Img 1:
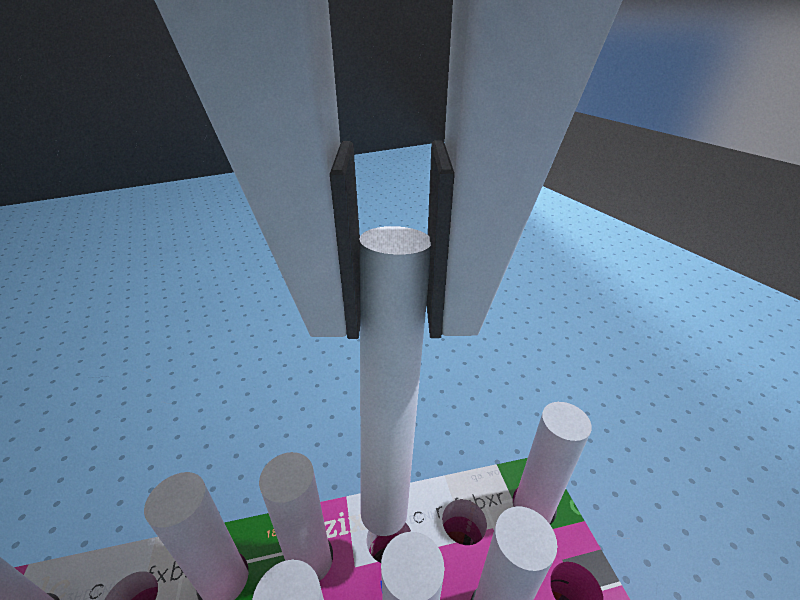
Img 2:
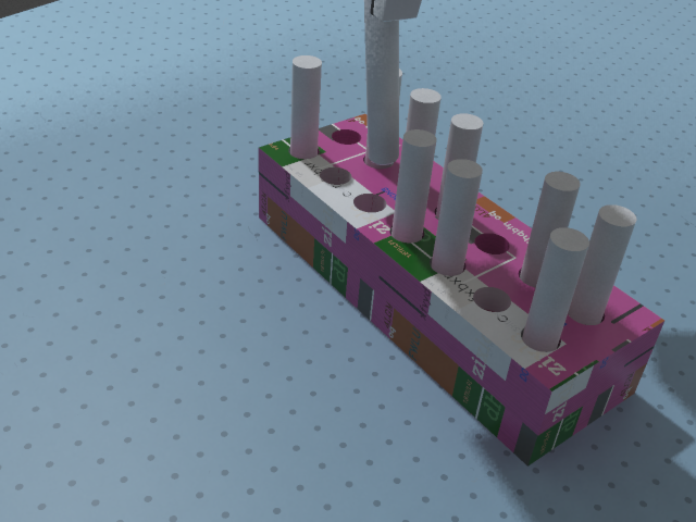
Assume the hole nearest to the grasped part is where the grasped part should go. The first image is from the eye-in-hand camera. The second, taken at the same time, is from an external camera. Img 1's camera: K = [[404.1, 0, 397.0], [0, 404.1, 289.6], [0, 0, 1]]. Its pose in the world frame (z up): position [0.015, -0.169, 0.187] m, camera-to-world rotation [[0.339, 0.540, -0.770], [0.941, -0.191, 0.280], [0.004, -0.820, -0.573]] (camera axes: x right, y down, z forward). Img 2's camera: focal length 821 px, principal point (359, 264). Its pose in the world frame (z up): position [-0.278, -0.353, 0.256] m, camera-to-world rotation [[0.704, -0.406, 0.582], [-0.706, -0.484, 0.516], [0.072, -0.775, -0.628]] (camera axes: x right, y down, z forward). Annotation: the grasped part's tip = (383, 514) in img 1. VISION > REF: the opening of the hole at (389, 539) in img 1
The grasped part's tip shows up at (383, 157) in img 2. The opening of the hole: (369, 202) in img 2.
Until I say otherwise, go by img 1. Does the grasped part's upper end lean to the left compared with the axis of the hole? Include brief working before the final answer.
Tip at (383, 514)
50 mm back along its center line: (389, 384)
If it were straight, that would be at (380, 399)
The difference has a component of 9.6 px to the right
At about 4.46 px/mm, that's 9.6 / 4.46 = 2.2 mm
Its upper end leans asin(2.2 / 50) = 3° that way, so its tip points to the left
So: no
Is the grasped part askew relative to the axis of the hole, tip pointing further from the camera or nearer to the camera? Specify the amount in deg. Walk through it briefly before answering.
Tip at (383, 514)
50 mm back along its center line: (389, 384)
If it were straight, that would be at (380, 399)
The difference has a component of 15.9 px further from the camera
At about 3.47 px/mm, that's 15.9 / 3.47 = 4.6 mm
Its upper end leans asin(4.6 / 50) = 5° that way, so its tip points nearer to the camera
So: nearer, 5°
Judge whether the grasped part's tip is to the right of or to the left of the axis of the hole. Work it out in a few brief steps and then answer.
Tip at (383, 514), hole at (389, 539)
Gap along the axis ≈ 24.1 mm
Pushed straight in, it lands at (385, 551)
Its miss has a component of 4.8 px to the left
Scale that way ≈ 3.05 px/mm
Offset = 4.8 / 3.05 = 1.6 mm
So: left
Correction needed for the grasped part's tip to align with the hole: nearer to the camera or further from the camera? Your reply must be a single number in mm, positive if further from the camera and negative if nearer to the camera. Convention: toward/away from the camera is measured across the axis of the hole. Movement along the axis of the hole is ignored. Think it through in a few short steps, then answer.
Img 1: tip at (383, 514), hole at (389, 539)
Img 2: tip at (383, 157), hole at (369, 202)
Let g be the gap along the axis, d the offset away from img 1's camera, and s the offset to the right in img 1
s ≈ -1.6 mm
In img 1 it looks 6.2 mm out along the axis: 0.4 g + 0.92 d + 0.01 s = 6.2
In img 2 it looks 20.2 mm out along the axis: 0.82 g - 0.3 d + 0.48 s = 20.2
Solving: g = 24.2 mm, d = -3.8 mm
So: 3.8
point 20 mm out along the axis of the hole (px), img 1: (389, 508)
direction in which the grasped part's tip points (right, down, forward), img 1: [-0.04, 0.87, 0.49]
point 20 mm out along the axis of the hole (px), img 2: (373, 165)
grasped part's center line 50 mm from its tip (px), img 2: (382, 50)
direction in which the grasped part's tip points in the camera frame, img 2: [0.03, 0.77, 0.63]
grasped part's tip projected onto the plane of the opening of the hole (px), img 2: (378, 203)
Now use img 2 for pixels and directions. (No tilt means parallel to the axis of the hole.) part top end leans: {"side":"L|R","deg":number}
{"side":"L","deg":6}
